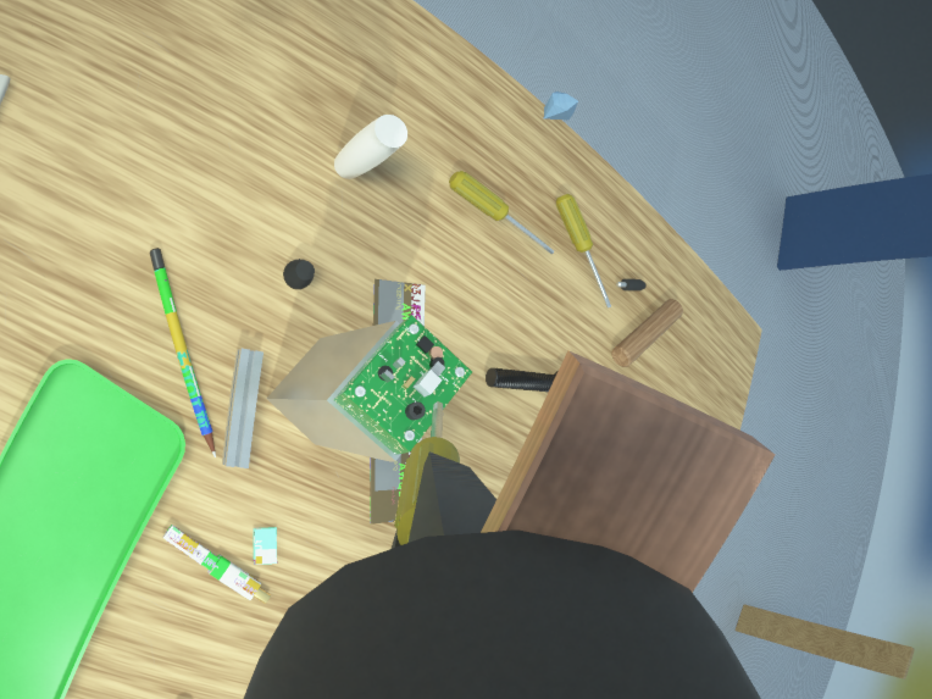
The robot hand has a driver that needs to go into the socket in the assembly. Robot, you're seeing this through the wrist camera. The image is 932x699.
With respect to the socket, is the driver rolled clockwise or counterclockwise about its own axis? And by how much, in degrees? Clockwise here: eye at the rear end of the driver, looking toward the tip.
Hard to tell from this view: probably between 9° counterclockwise and 42° counterclockwise. A closer look or another angle would help.
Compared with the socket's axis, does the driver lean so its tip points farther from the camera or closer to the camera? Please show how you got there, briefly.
Tip at (438, 406)
50 mm back along its center line: (435, 447)
If it were straight, that would be at (490, 387)
The difference has a component of 62.3 px closer to the camera
At about 2.57 px/mm, that's 62.3 / 2.57 = 24.2 mm
Its rear end leans asin(24.2 / 50) = 29° that way, so its tip points farther from the camera
=> farther
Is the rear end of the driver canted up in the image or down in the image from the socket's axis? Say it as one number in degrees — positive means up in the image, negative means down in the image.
-15
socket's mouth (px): (417, 410)
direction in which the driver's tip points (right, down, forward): [0.00, -0.33, 0.94]
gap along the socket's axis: 21.6 mm
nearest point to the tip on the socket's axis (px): (434, 403)
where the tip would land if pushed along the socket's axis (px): (421, 412)
